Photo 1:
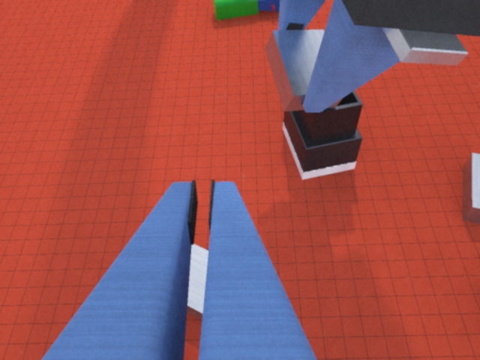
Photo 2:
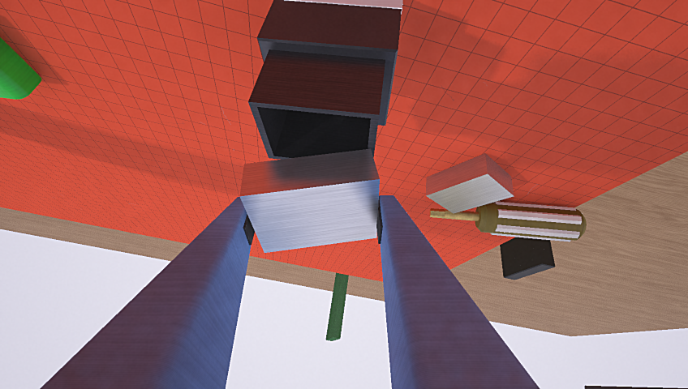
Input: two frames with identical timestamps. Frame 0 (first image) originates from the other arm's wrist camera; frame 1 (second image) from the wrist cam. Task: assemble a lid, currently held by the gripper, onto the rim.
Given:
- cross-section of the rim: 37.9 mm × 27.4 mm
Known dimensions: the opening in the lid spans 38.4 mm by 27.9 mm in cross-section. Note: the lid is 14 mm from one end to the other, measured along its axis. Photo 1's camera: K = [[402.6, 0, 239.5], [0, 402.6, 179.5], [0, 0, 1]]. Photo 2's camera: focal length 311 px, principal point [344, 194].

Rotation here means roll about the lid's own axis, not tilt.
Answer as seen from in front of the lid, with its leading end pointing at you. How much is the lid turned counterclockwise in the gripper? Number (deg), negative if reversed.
-2
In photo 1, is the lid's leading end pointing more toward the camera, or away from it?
Away
